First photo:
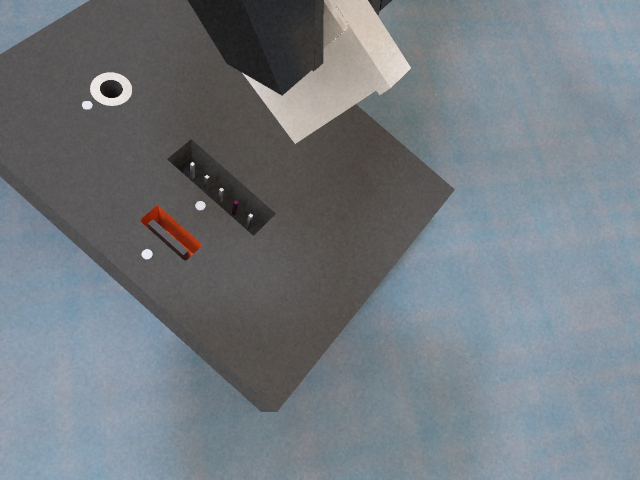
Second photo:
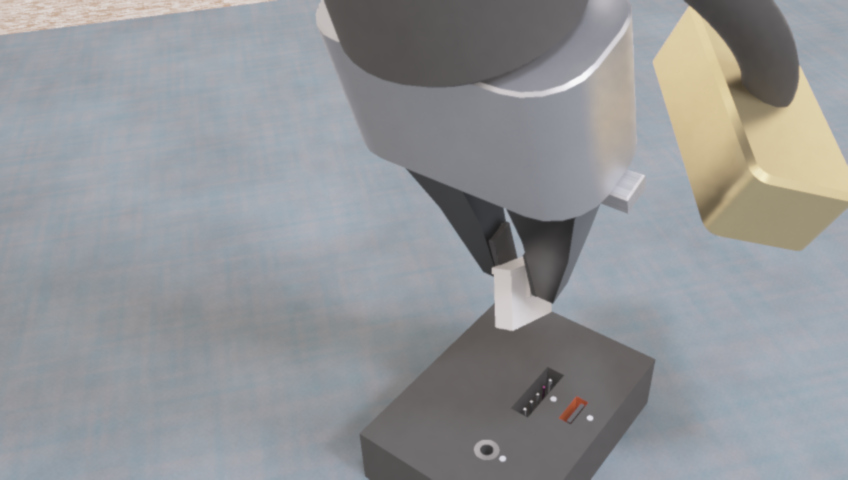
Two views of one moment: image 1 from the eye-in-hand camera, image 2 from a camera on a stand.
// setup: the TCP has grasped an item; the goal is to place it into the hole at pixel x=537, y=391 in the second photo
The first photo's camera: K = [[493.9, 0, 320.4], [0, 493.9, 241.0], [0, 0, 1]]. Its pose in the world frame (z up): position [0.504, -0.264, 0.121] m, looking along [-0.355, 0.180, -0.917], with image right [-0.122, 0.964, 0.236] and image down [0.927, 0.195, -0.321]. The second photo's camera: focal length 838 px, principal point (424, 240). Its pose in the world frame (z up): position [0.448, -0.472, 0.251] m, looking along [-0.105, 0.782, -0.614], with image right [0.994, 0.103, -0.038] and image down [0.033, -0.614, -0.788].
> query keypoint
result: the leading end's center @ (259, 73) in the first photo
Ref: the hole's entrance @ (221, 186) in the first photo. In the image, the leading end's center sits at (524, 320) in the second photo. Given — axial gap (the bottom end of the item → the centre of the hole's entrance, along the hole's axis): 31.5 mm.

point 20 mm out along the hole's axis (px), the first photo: (227, 138)
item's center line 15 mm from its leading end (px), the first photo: (319, 17)
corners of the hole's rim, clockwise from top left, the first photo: (166, 159), (191, 139), (276, 213), (253, 236)
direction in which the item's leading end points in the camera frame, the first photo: [-0.64, 0.26, 0.72]
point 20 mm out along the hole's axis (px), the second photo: (540, 351)
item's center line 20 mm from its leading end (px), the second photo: (522, 262)
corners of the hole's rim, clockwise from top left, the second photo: (547, 366), (564, 375), (527, 417), (510, 408)
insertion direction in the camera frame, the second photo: [0.04, 0.79, 0.61]
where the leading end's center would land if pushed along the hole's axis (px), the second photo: (521, 384)
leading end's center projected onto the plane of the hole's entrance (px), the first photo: (241, 165)
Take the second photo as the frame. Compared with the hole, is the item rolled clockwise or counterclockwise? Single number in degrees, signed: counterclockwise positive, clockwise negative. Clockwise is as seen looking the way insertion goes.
0
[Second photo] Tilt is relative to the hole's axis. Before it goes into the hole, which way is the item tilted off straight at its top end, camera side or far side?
Far side
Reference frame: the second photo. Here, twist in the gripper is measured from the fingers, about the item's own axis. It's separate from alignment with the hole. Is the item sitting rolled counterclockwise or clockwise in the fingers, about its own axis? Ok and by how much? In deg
clockwise, 3 deg
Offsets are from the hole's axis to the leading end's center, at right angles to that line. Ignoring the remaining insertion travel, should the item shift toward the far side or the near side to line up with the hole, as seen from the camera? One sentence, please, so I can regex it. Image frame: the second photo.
It should shift toward the near side.
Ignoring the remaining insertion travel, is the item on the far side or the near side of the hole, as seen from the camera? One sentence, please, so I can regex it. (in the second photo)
It is on the far side.
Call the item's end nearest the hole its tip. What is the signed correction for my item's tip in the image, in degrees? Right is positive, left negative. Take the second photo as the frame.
-4°
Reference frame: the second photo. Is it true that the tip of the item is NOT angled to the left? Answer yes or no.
yes
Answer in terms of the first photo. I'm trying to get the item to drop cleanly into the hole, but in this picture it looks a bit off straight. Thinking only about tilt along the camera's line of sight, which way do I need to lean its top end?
Toward the camera
